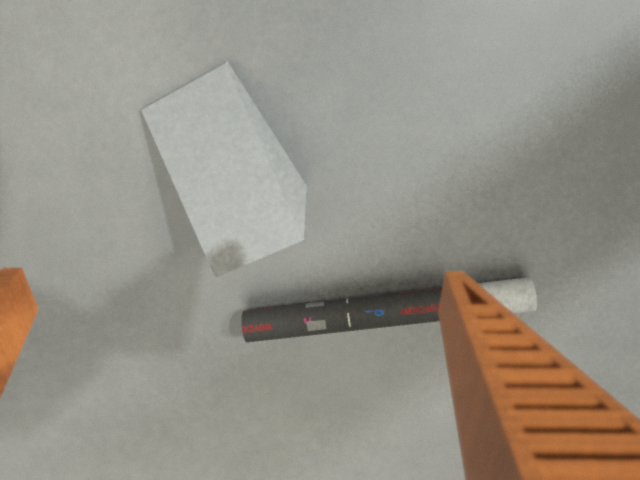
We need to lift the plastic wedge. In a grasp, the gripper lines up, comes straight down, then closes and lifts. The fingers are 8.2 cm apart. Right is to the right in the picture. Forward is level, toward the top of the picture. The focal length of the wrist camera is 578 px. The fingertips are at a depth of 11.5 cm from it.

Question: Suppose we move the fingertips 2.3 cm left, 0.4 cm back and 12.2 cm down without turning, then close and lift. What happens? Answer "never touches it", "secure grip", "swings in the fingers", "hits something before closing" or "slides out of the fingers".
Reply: slides out of the fingers

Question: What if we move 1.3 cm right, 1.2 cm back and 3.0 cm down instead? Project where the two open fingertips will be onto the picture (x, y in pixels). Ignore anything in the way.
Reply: (142, 247) and (466, 249)
